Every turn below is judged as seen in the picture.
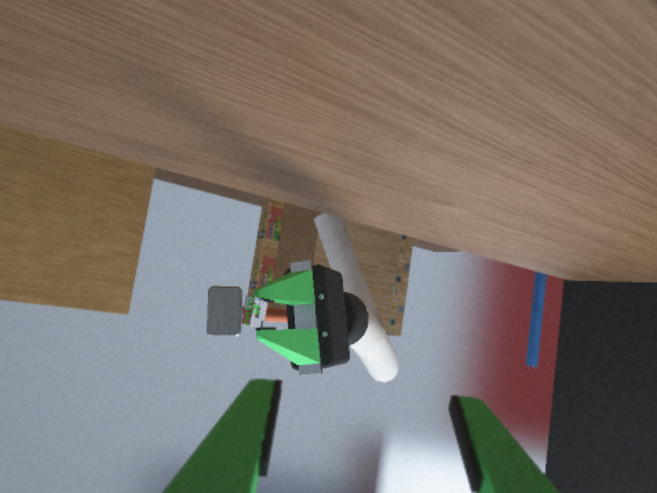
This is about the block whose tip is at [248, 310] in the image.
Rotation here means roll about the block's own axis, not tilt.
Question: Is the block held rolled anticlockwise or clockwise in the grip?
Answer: Clockwise
